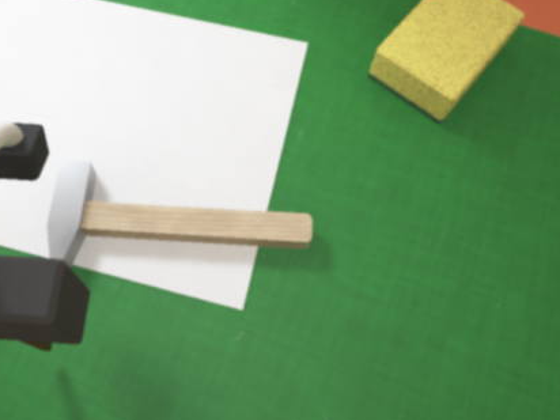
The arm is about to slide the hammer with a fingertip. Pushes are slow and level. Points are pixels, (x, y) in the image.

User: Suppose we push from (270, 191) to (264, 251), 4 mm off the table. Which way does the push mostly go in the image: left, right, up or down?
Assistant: down

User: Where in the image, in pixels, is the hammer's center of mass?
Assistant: (83, 213)

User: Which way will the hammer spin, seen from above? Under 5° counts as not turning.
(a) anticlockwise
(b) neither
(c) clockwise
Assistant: c
